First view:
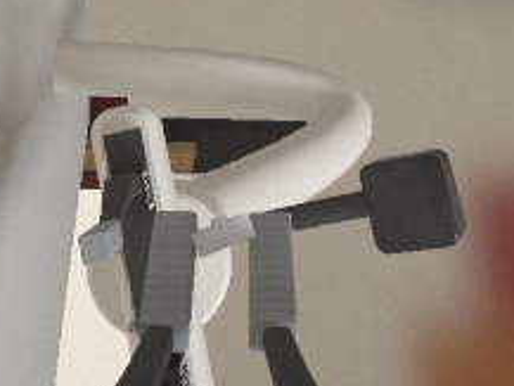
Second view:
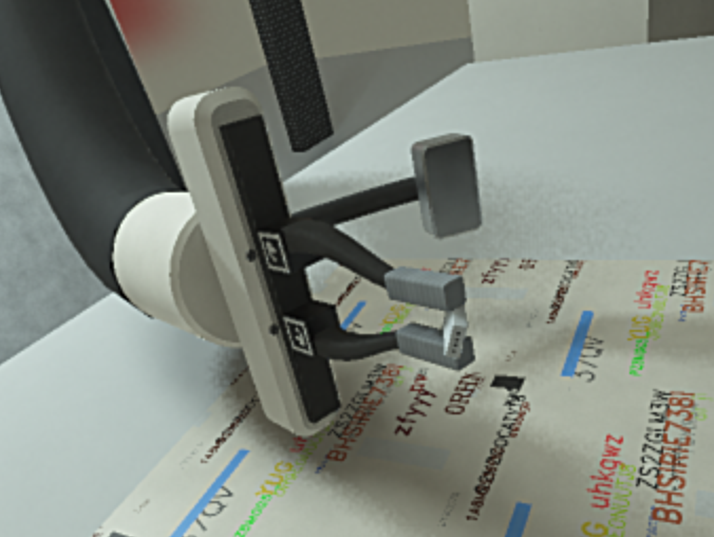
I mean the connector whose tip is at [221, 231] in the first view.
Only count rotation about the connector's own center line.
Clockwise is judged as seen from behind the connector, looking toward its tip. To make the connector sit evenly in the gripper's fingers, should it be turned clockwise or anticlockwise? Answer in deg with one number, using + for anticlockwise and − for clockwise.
-21

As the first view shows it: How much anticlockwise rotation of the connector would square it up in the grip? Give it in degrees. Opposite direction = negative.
-21

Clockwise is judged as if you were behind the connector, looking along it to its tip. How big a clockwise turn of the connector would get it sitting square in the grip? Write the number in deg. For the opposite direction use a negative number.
21
